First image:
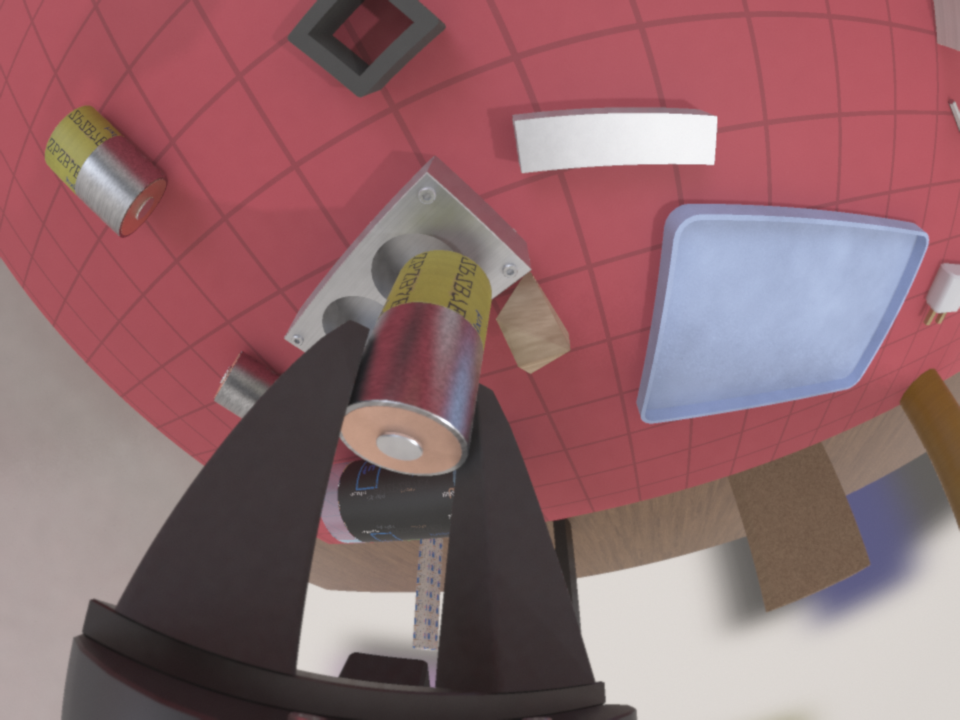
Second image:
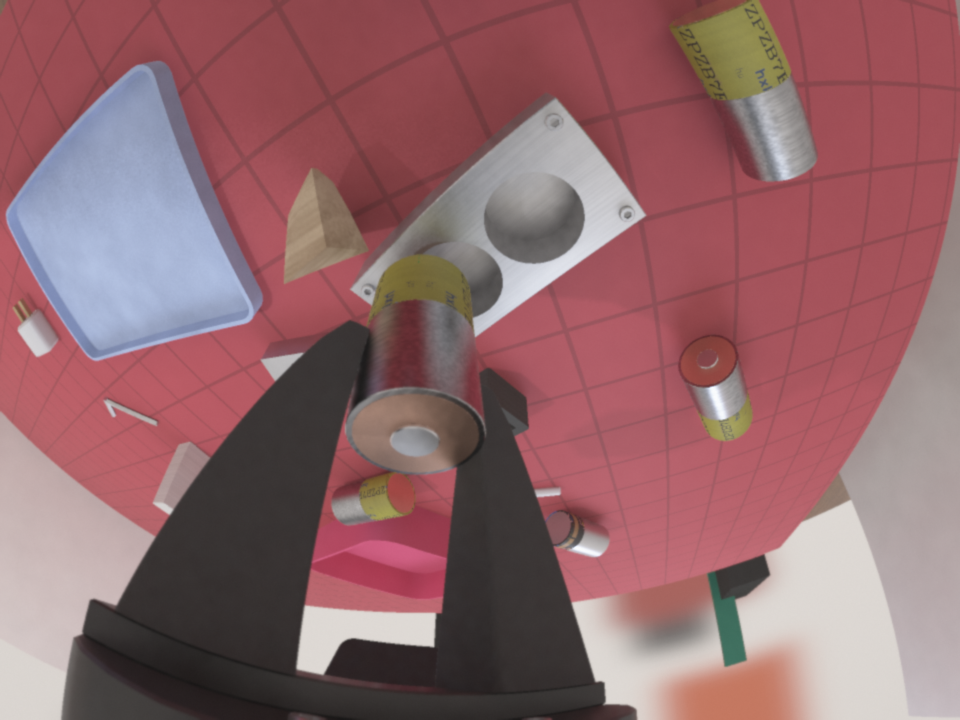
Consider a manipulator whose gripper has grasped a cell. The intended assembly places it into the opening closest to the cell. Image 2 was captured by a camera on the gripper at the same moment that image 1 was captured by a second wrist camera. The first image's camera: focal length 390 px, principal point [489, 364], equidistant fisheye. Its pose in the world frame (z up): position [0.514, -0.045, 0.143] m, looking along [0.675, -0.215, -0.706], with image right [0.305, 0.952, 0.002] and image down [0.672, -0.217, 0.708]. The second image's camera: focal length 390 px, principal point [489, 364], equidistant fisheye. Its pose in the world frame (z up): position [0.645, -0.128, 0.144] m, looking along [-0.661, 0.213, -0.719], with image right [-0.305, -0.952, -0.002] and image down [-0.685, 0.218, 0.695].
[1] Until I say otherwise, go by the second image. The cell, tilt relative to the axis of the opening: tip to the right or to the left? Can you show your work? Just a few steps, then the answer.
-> Tip at [423, 296]
50 mm back along its center line: [416, 403]
If it were straight, that would be at [398, 407]
The difference has a component of 17.3 px to the right
At about 3.94 px/mm, that's 17.3 / 3.94 = 4.4 mm
Its rear end leans asin(4.4 / 50) = 5° that way, so its tip points to the left
So: Left
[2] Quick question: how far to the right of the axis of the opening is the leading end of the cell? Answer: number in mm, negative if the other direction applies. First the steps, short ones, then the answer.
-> Tip at [423, 296], opening at [456, 283]
Gap along the axis ≈ 9.5 mm
Pushed straight in, it lands at [426, 281]
Its miss has a component of 29.9 px to the left
Scale that way ≈ 2.72 px/mm
Offset = 29.9 / 2.72 = 11.0 mm
So: -11.0
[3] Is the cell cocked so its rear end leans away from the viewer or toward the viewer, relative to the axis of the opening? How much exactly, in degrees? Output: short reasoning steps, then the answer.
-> If it were straight, the cell would be seen about 35° from end-on
It's seen about 32° from end-on
Its rear end leans 35 - 32 = 3° toward the viewer, so its tip points away from the viewer
So: 3 deg toward
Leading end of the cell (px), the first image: [444, 290]
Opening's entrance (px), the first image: [416, 274]
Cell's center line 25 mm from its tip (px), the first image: [429, 340]
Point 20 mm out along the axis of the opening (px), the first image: [407, 307]
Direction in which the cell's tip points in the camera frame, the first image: [0.10, -0.73, 0.68]
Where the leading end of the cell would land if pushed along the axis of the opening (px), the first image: [446, 276]
